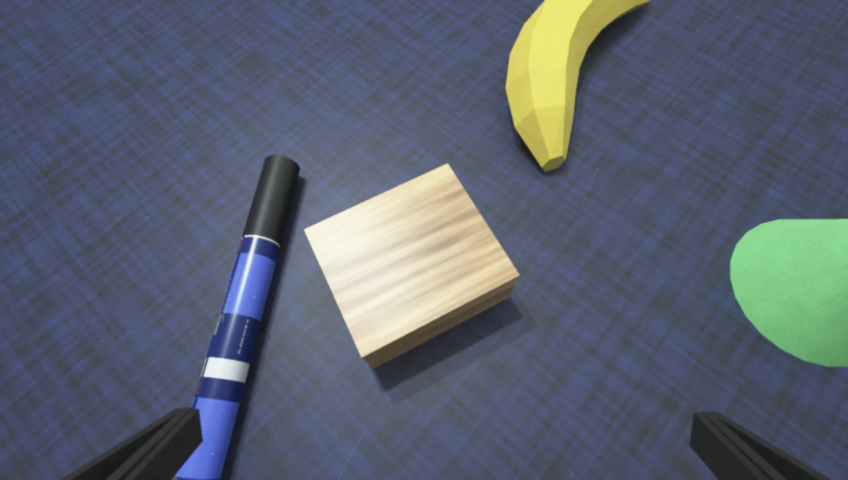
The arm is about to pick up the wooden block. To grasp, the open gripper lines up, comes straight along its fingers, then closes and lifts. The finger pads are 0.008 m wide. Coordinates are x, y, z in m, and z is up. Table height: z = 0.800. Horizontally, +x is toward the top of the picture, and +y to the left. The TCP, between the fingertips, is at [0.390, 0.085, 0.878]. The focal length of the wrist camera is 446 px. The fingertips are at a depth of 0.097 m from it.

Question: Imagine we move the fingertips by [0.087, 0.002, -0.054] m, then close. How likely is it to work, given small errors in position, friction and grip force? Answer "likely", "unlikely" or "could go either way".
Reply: unlikely
